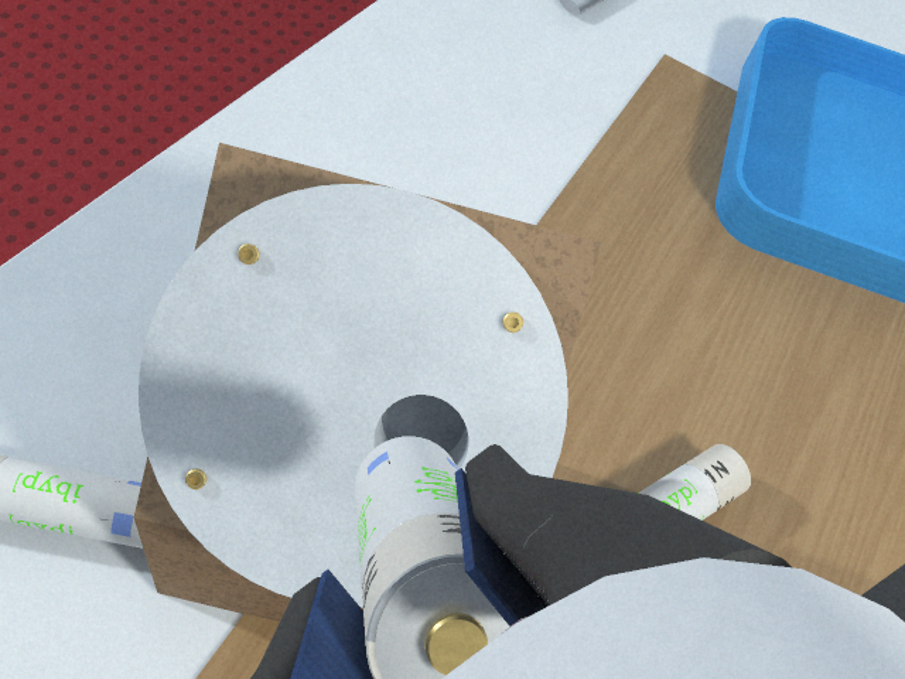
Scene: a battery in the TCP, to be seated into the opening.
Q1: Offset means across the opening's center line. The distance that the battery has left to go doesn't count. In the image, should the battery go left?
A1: No
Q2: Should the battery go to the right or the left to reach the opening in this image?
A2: The right
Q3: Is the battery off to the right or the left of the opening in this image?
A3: The left
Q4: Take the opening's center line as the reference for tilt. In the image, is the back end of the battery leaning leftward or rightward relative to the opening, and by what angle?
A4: Rightward, 7°
